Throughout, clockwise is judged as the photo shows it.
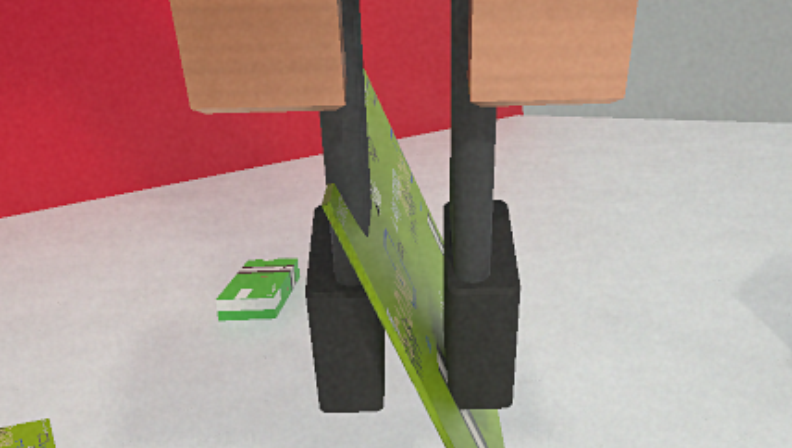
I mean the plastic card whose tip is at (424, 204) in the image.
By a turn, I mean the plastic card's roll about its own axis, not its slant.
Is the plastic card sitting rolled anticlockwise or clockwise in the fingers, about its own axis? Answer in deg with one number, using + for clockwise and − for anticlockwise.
-23

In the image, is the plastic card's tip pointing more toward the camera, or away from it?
away
